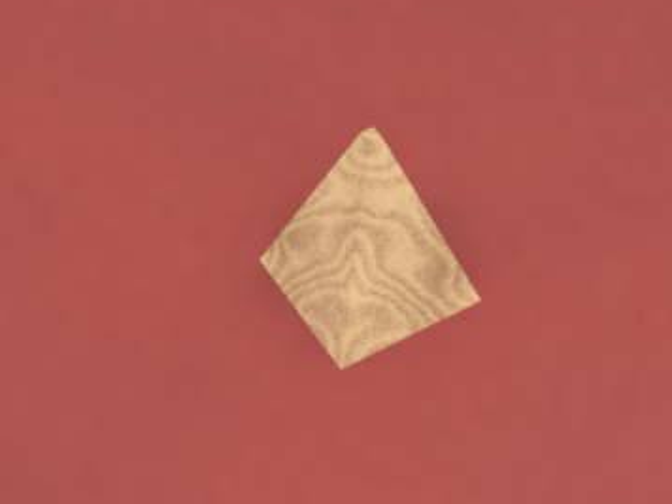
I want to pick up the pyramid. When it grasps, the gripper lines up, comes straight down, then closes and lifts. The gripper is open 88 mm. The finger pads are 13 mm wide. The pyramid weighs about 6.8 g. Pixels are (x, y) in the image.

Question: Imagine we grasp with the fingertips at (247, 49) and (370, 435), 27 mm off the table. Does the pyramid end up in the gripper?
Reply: No.
